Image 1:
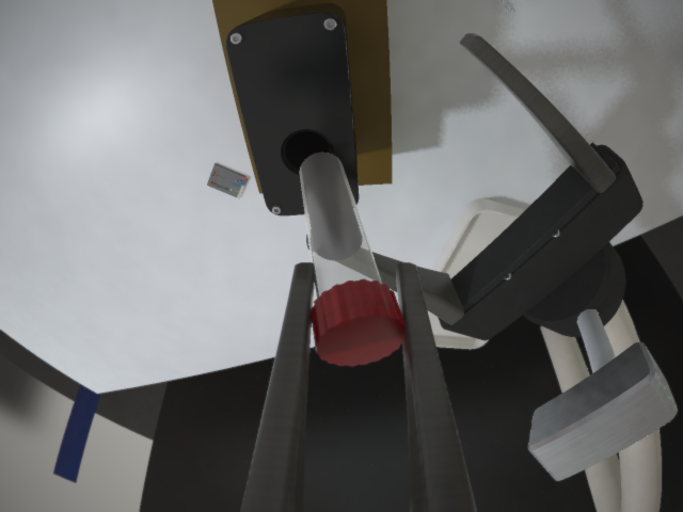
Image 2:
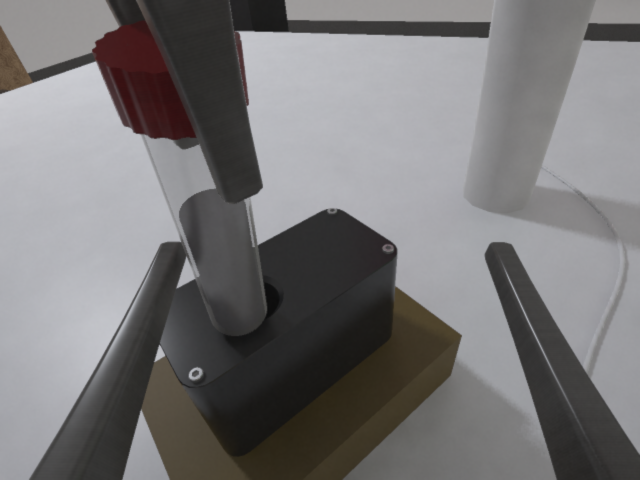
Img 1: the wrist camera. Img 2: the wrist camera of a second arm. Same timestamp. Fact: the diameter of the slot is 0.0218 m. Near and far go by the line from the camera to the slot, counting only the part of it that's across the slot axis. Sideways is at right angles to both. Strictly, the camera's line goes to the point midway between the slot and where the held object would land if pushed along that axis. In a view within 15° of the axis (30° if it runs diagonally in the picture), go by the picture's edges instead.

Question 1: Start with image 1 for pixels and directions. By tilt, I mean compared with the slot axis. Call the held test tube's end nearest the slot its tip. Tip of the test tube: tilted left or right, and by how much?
Left by 10°
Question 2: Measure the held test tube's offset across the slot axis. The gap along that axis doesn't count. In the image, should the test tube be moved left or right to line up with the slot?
Left
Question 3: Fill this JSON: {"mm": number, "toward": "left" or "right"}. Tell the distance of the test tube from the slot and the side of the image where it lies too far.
{"mm": 7.6, "toward": "right"}
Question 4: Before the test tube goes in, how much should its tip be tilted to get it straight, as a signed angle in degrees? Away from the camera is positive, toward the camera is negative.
-3°
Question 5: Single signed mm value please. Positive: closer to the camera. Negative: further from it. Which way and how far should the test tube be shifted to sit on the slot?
6.1
